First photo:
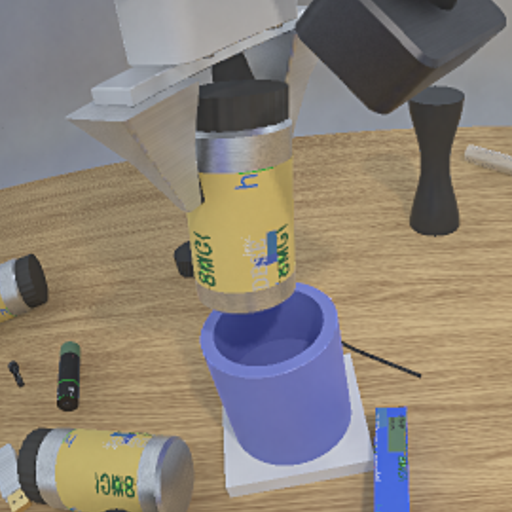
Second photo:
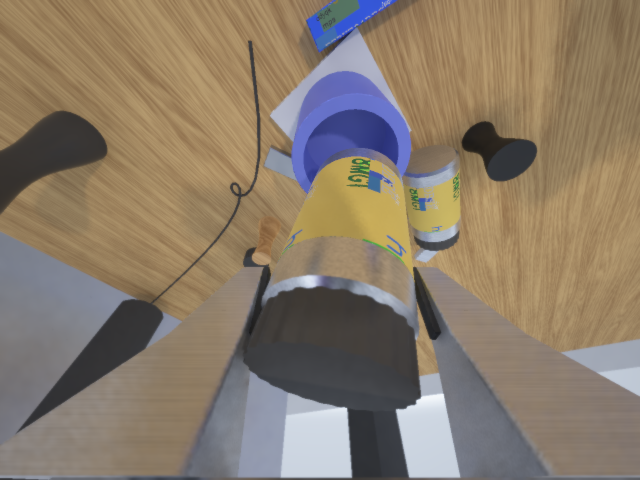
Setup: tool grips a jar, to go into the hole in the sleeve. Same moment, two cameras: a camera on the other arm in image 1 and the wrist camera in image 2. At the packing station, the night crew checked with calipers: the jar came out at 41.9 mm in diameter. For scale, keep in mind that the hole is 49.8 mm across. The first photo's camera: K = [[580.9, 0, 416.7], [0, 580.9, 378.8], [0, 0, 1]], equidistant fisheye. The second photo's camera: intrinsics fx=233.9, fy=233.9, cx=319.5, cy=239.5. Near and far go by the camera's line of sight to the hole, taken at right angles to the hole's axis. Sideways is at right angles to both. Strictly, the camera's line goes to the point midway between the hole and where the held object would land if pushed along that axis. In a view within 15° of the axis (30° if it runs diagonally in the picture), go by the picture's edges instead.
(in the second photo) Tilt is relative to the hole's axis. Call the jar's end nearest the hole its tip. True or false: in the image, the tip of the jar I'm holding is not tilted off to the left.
True
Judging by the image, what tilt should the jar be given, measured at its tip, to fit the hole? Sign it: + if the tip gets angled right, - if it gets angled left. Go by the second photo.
-10.9°
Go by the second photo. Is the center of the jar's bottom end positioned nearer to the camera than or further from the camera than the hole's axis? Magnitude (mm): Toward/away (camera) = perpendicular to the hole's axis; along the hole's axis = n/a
Further, 6 mm
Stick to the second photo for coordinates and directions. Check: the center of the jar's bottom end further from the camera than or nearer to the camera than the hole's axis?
Further
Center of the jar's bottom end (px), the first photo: (246, 291)
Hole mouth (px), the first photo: (267, 324)
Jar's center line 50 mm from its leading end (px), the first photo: (238, 177)
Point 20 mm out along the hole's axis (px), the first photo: (259, 289)
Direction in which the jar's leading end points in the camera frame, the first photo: [-0.07, 0.79, 0.61]
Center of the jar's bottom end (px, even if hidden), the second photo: (357, 189)
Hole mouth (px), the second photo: (350, 161)
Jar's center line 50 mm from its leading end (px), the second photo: (344, 267)
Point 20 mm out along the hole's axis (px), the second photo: (354, 180)
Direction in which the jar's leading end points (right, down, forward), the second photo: [0.20, -0.67, 0.71]
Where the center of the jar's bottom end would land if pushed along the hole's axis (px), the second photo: (353, 170)
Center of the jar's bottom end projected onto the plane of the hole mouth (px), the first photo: (255, 324)
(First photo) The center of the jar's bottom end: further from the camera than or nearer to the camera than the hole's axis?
Further
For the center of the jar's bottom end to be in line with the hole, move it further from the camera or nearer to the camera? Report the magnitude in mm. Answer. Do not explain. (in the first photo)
Nearer, 3 mm
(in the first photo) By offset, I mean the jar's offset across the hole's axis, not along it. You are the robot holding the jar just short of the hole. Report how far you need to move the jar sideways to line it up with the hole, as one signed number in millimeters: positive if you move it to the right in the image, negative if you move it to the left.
+5 mm
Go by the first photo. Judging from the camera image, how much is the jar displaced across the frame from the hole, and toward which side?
5 mm toward the left
